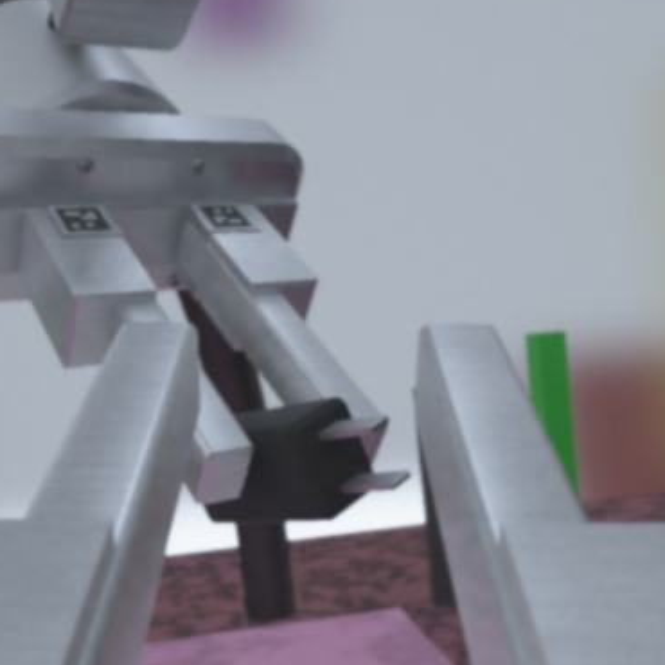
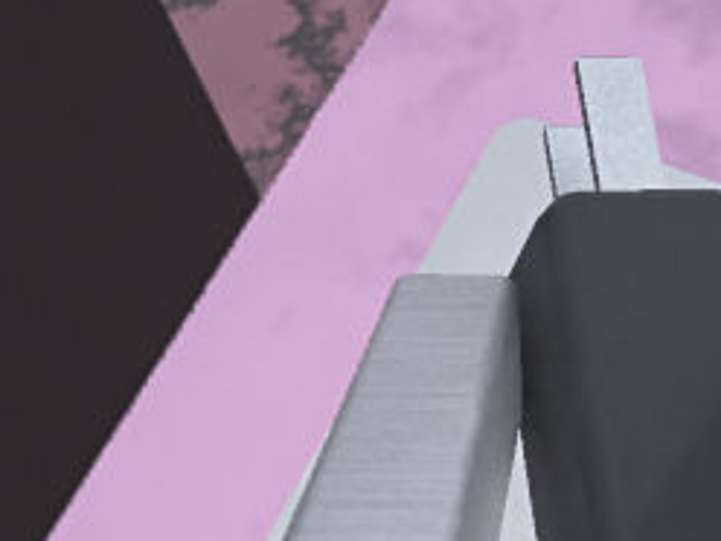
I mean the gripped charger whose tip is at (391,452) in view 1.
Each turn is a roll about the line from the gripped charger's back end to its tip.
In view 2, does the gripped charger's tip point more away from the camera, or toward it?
Away

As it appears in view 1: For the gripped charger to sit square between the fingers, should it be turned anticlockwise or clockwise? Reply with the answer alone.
Clockwise

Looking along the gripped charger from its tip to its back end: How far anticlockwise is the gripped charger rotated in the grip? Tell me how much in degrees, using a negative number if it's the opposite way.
17
